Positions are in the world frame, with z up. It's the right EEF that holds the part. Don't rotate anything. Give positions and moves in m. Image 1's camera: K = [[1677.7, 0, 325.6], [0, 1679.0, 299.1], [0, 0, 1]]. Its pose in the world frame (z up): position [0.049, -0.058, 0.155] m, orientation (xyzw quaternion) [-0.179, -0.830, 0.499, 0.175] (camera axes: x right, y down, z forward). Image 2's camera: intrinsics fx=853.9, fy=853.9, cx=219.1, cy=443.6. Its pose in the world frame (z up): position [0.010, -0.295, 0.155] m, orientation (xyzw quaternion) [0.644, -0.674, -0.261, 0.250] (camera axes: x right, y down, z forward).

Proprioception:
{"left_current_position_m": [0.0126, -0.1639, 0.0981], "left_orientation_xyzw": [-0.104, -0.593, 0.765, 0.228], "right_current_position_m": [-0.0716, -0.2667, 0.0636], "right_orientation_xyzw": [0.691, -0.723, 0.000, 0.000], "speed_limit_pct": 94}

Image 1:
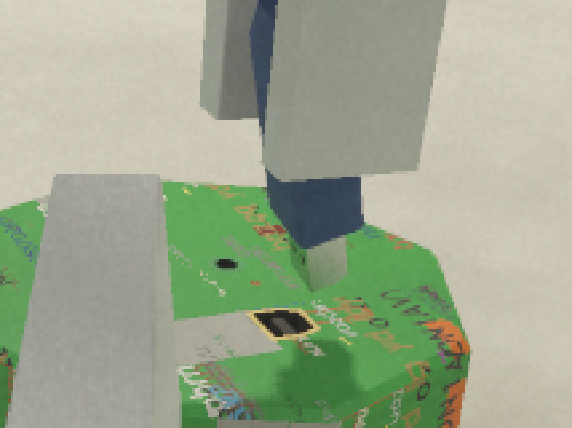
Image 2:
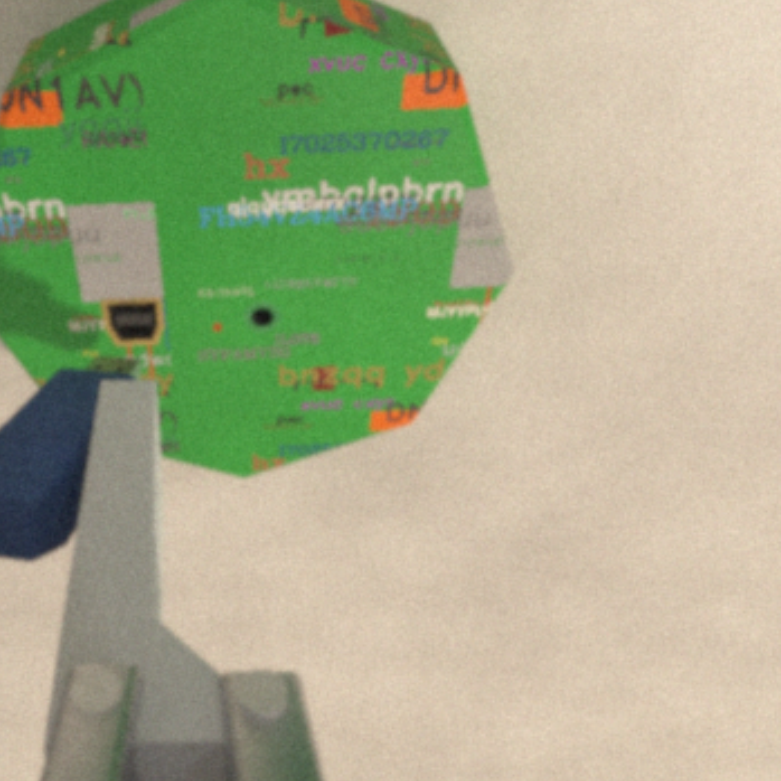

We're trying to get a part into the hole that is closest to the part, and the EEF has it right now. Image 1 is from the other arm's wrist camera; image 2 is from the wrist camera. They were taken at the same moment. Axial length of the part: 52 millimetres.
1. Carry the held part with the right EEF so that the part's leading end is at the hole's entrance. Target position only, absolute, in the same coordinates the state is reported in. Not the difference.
[-0.0671, -0.2690, 0.0536]
